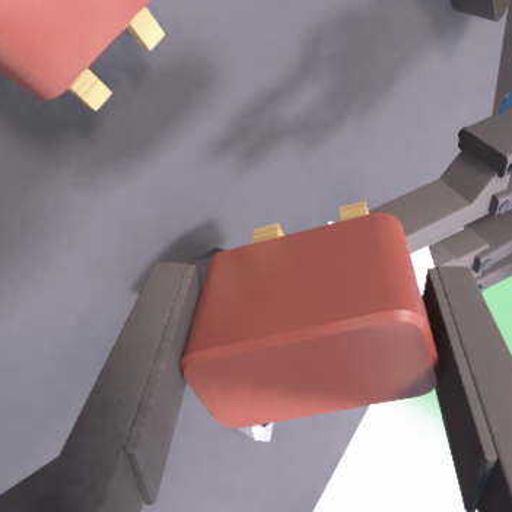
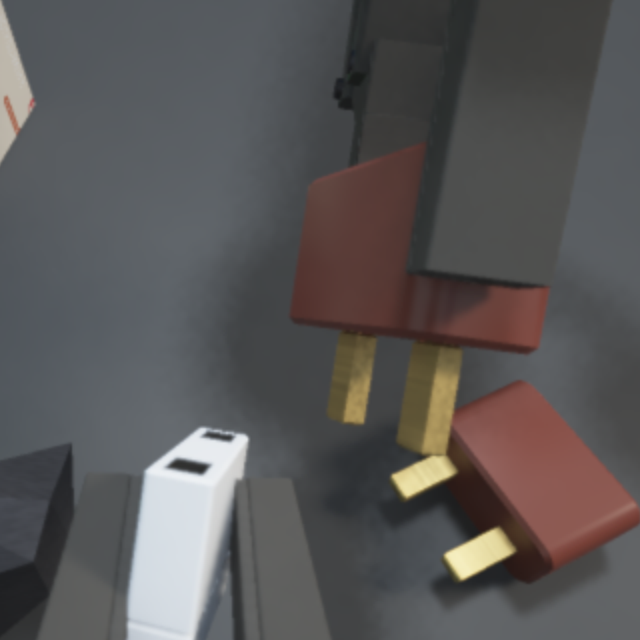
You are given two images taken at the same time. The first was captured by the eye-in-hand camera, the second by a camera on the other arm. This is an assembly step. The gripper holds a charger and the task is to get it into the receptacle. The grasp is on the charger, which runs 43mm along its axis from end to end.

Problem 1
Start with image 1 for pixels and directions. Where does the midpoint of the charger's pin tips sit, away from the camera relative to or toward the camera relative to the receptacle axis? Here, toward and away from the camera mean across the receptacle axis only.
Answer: Toward
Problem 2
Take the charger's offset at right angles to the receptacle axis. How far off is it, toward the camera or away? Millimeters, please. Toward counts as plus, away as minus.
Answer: +31 mm
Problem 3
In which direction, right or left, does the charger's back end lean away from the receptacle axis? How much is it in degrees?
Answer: 0°
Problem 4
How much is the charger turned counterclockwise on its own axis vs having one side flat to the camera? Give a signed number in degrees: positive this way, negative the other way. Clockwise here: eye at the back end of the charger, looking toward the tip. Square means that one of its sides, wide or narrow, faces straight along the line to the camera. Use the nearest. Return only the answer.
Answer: +19
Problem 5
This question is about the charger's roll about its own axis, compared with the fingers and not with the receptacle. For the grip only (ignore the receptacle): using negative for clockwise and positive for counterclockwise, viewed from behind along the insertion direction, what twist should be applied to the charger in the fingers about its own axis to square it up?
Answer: -19°
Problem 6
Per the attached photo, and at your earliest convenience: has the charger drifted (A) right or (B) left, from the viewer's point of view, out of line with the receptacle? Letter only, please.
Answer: B
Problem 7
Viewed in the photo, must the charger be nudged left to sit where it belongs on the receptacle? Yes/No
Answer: No
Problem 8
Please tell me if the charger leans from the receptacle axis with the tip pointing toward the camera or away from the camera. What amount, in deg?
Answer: 0°
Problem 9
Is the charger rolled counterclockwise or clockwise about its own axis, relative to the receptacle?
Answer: Counterclockwise
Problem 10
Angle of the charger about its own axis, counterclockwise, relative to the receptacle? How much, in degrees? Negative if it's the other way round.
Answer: +28
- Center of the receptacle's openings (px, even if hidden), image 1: (383,295)
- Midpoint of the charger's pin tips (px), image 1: (310,220)
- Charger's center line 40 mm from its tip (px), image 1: (310,364)
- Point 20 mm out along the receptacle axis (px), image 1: (394,357)
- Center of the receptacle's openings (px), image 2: (205,449)
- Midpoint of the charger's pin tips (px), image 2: (378,435)
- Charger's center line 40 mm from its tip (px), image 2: (417,192)
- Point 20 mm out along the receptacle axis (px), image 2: (226,303)
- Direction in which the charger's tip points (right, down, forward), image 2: [-0.14, 0.99, 0.08]
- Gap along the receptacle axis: 2 mm
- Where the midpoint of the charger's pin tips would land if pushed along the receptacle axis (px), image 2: (375,448)
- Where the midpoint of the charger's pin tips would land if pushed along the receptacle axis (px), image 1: (310,214)
